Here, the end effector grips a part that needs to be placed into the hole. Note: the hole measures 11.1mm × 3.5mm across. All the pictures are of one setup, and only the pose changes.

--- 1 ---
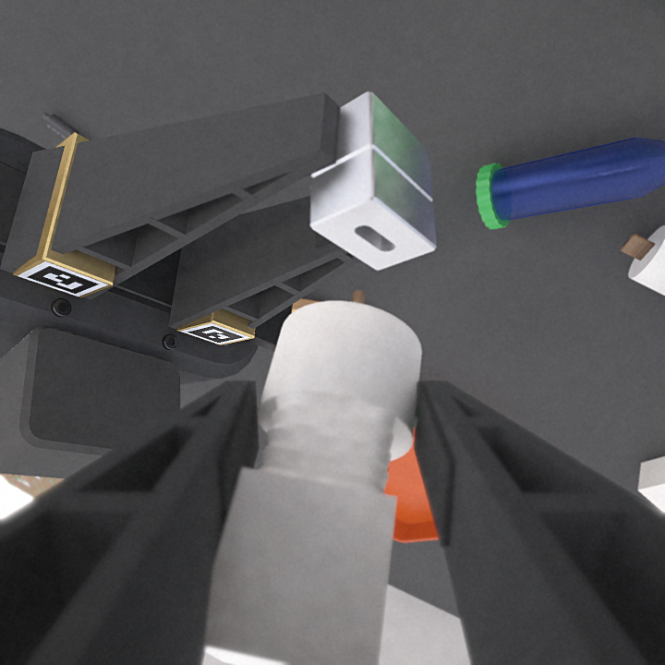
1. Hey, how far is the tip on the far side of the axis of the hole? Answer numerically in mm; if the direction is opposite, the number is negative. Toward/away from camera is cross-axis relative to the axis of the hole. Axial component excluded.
+4
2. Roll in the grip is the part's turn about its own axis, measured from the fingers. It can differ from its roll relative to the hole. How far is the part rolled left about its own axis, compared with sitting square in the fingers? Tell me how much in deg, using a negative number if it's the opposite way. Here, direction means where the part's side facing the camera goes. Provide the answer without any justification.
-2
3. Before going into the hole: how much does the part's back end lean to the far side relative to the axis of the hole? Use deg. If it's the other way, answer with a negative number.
-15
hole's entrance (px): (375, 239)
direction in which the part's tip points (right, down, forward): [0.18, -0.80, 0.57]

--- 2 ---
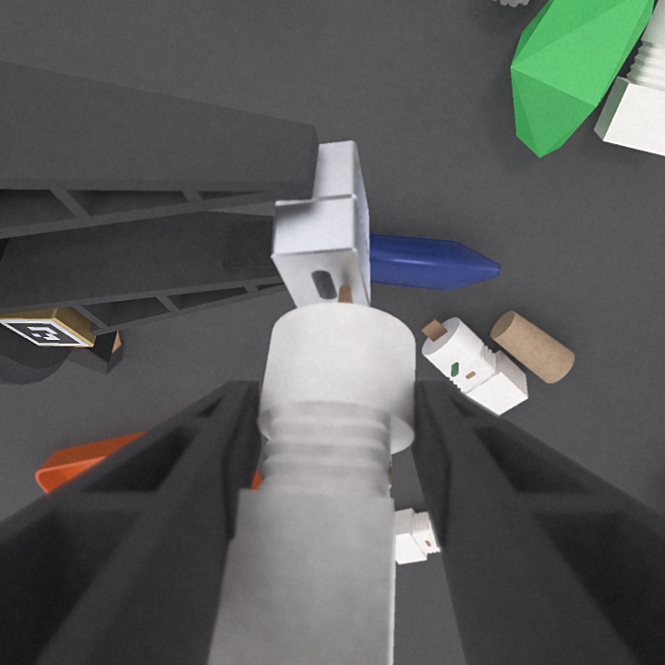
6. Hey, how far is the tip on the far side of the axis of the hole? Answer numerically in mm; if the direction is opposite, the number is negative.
+2
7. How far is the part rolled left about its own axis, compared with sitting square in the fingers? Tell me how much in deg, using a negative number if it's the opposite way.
+6
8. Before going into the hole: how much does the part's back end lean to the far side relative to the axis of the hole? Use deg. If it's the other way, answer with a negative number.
-7
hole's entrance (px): (324, 285)
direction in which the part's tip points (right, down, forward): [0.09, -0.85, 0.51]

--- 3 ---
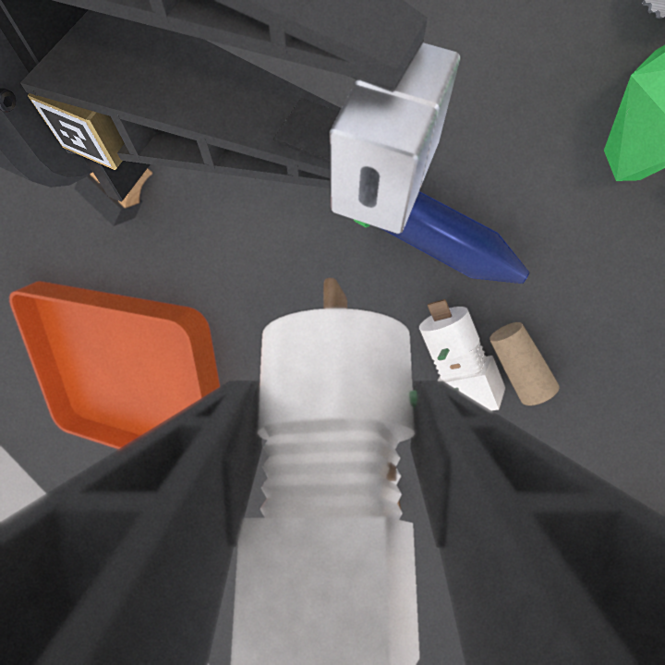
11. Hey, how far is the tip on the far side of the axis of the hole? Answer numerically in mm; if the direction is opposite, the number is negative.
+9
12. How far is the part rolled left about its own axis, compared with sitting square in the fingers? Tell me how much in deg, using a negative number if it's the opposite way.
+15
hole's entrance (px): (368, 188)
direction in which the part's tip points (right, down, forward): [0.00, -0.93, 0.36]

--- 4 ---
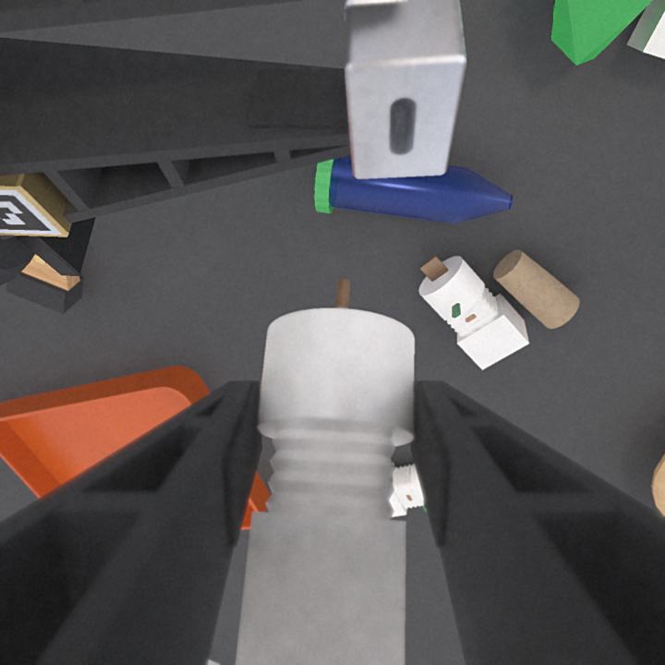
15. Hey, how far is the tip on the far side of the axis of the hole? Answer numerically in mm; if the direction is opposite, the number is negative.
+27
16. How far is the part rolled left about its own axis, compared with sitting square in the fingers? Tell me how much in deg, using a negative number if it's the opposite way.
0
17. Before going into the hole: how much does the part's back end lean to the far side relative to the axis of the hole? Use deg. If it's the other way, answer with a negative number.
-1
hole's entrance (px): (402, 128)
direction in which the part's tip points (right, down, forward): [0.06, -0.93, 0.37]

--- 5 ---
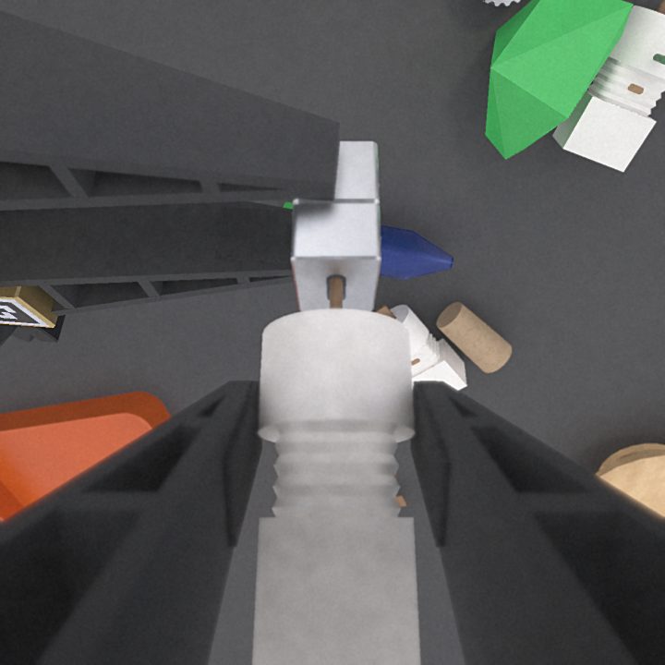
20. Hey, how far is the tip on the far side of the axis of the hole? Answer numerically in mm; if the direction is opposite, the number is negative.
0
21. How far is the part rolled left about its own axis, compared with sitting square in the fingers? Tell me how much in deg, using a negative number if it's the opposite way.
0
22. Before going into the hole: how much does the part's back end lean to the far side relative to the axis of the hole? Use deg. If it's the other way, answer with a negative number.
0
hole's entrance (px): (336, 288)
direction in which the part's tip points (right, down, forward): [0.00, -0.93, 0.36]

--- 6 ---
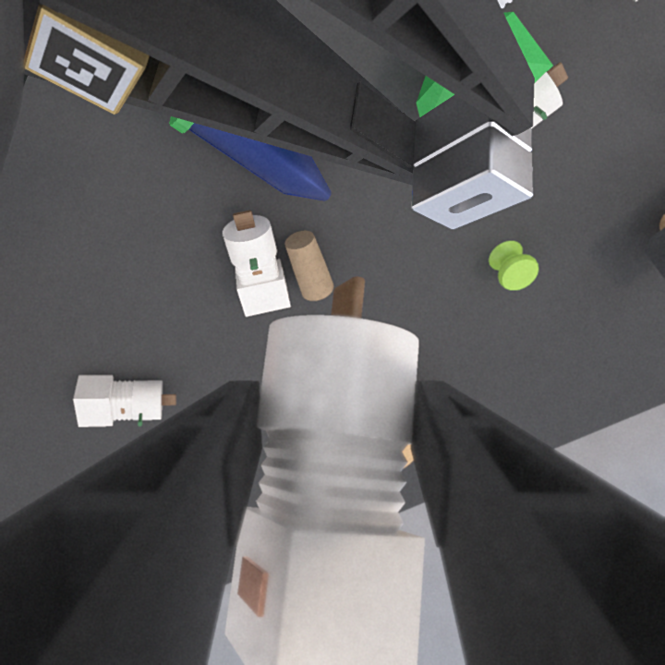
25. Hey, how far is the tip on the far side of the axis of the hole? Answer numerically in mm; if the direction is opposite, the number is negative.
-21
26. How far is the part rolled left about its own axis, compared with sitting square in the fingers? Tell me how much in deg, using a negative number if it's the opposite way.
-24
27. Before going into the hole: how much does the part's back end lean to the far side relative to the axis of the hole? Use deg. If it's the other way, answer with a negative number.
+2
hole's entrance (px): (469, 203)
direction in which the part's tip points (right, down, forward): [0.10, -0.97, 0.23]

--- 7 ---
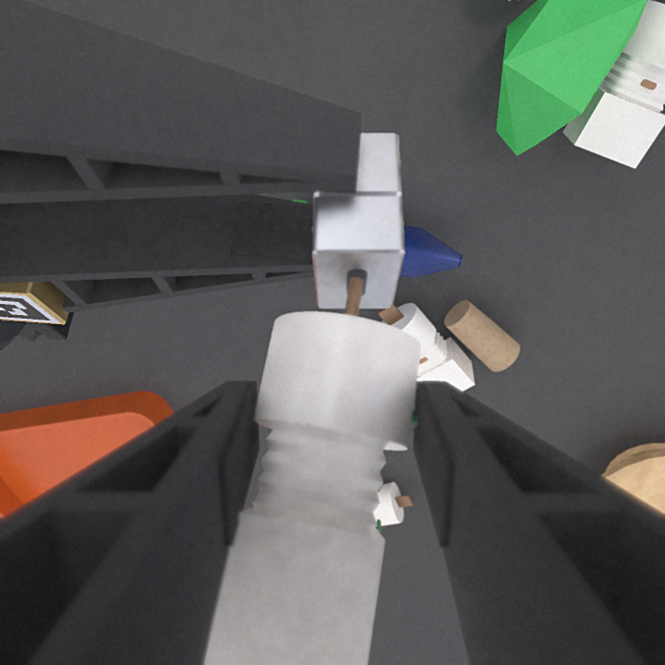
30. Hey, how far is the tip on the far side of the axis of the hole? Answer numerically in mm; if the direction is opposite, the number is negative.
0
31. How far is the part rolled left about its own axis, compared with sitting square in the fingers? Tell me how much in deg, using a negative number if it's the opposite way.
0
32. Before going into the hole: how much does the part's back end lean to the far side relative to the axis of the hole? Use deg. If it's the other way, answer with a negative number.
+5
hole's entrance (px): (356, 283)
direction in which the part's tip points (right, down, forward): [0.18, -0.95, 0.27]

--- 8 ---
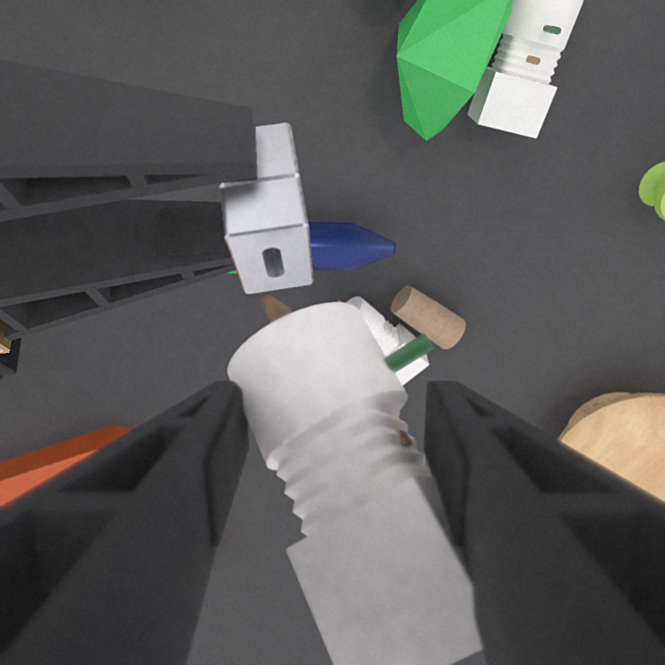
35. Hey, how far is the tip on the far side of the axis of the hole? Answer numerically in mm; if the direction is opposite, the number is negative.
-2
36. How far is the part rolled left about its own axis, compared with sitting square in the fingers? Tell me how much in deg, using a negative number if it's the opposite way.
+24
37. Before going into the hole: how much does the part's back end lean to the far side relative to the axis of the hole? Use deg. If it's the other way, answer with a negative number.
-3
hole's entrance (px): (273, 263)
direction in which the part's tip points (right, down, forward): [-0.43, -0.81, 0.39]
